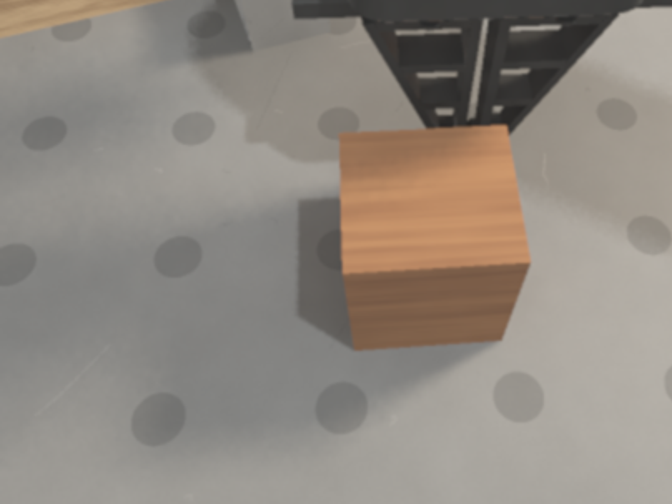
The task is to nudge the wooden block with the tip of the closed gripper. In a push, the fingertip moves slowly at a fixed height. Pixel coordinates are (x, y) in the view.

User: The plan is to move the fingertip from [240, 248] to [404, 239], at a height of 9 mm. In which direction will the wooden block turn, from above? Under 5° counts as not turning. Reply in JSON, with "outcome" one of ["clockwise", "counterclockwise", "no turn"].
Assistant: {"outcome": "clockwise"}
